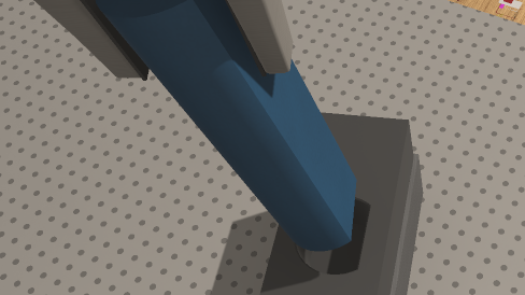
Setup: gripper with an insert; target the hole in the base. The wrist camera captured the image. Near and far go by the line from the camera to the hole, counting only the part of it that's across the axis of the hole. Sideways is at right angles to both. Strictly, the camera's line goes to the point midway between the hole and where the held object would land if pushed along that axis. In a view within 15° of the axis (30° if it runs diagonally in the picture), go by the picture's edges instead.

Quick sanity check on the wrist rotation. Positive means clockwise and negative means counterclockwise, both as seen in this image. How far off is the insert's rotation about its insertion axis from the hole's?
-8°

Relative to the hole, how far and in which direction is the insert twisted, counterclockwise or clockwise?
It's twisted 8° counterclockwise.

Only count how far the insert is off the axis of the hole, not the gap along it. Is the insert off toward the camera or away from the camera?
away from the camera

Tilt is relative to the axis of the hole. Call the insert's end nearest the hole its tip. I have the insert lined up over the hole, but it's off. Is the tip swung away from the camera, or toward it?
Toward the camera.

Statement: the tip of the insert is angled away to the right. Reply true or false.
true

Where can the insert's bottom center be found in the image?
(329, 212)

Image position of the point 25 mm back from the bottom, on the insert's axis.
(298, 166)

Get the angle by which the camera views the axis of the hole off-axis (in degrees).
30

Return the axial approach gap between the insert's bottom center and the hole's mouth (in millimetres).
13.1

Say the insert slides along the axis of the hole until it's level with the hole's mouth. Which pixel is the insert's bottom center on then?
(337, 229)

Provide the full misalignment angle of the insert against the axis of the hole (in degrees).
12
